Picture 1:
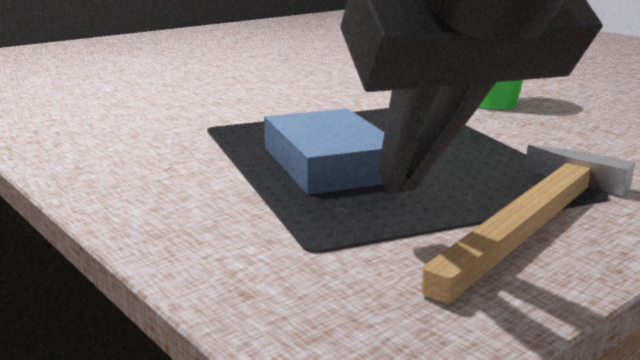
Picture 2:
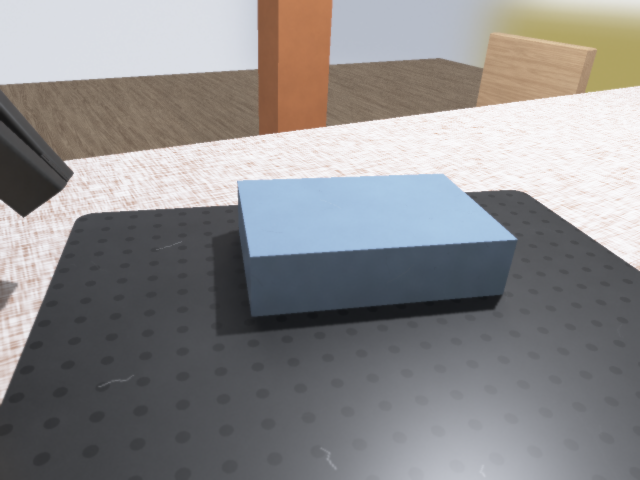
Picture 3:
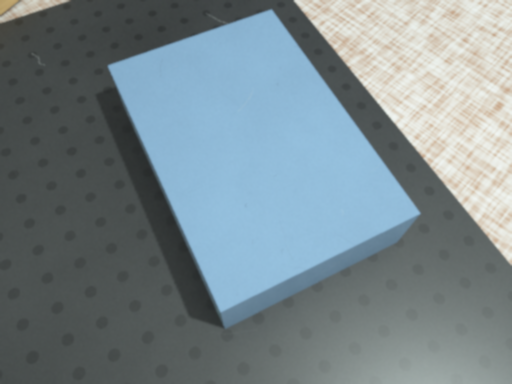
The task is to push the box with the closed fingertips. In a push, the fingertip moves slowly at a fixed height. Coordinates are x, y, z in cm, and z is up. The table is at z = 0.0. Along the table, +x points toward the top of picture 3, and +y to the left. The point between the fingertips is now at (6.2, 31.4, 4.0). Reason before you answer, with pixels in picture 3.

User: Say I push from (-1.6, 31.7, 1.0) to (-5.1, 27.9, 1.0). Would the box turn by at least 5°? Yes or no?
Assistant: Center of mass: (250, 153)
Path: (131, 63) to (202, 120)
The line of the push goes through the center of mass.
That leaves almost no lever to turn it.
Answer: No
